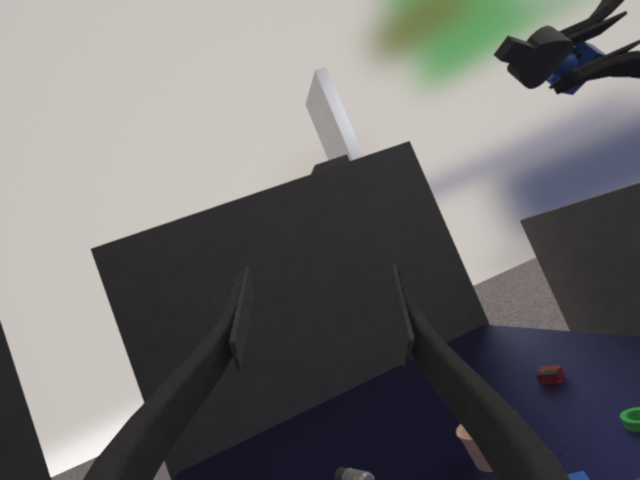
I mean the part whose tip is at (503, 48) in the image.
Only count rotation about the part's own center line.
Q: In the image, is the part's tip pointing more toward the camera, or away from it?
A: Toward

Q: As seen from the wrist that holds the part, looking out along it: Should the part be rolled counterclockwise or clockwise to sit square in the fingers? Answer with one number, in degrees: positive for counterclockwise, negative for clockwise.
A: 21

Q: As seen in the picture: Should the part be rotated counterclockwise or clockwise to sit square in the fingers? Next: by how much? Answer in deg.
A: Clockwise, 21°

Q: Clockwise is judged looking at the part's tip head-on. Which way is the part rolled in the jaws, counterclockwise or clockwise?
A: Counterclockwise

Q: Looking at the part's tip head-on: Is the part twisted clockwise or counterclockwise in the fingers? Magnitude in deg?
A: Counterclockwise, 21°
